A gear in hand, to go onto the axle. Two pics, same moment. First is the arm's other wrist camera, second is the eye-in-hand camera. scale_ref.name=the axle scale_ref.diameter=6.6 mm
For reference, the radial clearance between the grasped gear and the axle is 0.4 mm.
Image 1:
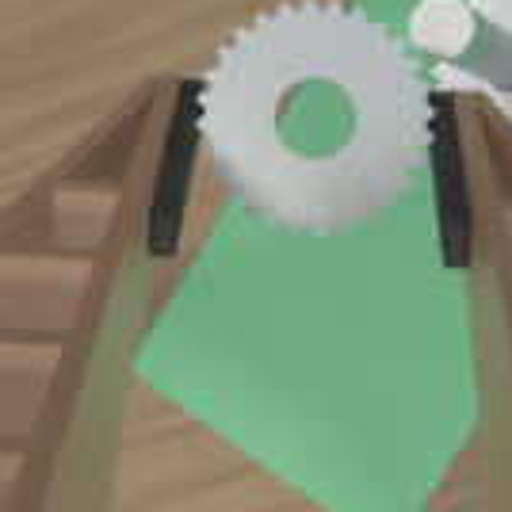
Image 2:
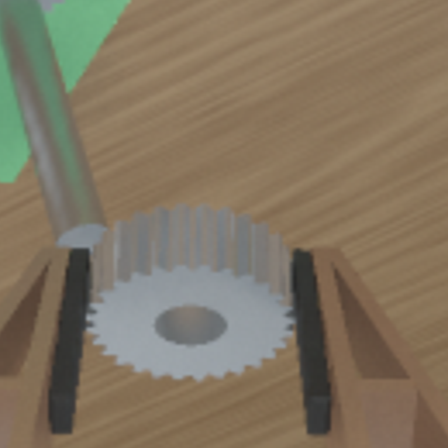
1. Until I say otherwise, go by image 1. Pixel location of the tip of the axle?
[441, 26]
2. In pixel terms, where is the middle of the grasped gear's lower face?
[315, 120]
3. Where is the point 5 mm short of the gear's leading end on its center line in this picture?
[315, 119]
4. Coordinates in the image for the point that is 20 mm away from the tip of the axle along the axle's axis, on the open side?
[397, 2]
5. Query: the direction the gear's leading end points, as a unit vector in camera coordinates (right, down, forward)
[-0.03, 0.09, 1.00]
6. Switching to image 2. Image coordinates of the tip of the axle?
[83, 242]
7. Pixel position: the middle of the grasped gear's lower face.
[190, 266]
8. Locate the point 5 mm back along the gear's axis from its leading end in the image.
[190, 305]
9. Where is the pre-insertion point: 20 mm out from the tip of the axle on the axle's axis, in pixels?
[125, 386]
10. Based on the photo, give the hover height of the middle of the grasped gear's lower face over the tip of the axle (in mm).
13.7 mm
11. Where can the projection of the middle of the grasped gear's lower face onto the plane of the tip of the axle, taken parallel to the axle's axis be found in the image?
[157, 168]
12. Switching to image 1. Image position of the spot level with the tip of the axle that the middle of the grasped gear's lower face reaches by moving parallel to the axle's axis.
[351, 126]
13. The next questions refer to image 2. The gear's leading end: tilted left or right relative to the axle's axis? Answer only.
right
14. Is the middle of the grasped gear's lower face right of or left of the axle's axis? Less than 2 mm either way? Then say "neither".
right
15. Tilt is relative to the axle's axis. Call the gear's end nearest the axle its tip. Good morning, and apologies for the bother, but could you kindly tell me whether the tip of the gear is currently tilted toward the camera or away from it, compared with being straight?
Away
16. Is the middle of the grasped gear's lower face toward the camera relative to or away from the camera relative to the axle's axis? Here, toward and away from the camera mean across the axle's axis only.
toward
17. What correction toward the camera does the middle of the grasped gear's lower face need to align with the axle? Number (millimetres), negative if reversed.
-9.1
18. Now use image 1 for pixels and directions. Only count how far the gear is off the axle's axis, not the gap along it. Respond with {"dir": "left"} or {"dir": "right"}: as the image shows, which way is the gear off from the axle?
{"dir": "left"}
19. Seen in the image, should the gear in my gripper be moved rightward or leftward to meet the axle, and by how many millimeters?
Rightward, 9.5 mm
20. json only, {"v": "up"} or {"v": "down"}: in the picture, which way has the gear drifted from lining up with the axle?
{"v": "down"}
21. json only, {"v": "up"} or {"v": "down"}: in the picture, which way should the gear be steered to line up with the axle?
{"v": "up"}
